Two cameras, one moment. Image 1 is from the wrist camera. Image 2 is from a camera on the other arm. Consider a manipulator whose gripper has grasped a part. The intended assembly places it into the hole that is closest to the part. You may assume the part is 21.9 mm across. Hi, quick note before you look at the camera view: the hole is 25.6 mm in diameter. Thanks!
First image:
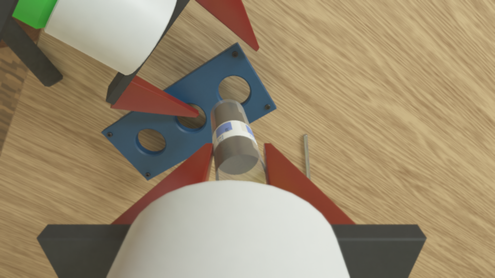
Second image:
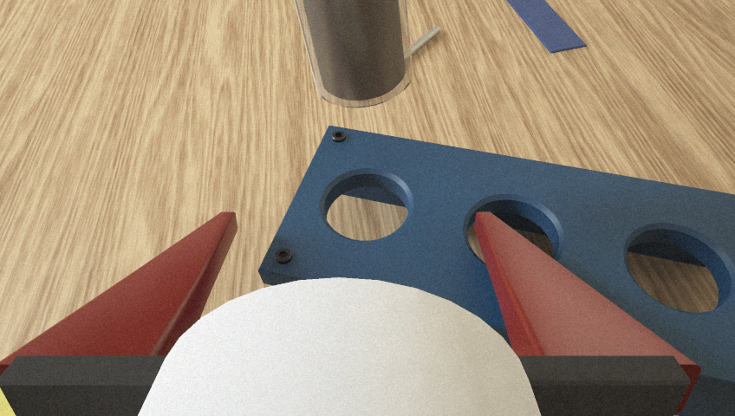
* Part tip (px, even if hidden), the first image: (227, 114)
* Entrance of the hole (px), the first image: (233, 92)
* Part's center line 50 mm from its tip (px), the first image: (236, 154)
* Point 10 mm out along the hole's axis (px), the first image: (233, 96)
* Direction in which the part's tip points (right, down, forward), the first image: [-0.15, -0.46, 0.88]
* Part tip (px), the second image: (364, 82)
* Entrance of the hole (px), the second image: (366, 202)
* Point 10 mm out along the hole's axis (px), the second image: (364, 180)
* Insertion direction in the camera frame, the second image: [0.04, 0.62, 0.78]
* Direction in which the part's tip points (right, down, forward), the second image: [0.14, 0.70, 0.70]
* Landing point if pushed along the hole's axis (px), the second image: (371, 206)
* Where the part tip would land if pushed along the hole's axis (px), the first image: (231, 92)
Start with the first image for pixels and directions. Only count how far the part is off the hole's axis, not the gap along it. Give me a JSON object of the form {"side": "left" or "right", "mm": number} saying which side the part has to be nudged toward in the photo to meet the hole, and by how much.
{"side": "right", "mm": 2}
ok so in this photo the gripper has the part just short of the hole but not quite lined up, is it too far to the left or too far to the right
too far to the left
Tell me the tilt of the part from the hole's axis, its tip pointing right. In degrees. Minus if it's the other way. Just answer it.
-8.4
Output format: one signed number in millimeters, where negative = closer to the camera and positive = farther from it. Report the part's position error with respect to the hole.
1
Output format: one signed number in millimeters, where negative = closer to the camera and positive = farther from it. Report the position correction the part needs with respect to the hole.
-1
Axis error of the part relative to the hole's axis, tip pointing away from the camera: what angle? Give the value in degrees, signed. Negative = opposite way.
1.5
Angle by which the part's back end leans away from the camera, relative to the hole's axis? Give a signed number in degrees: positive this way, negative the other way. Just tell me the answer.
-1.5
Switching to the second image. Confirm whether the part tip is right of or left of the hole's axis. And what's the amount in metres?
Right, 0.002 m
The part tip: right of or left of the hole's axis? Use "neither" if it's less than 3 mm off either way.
neither
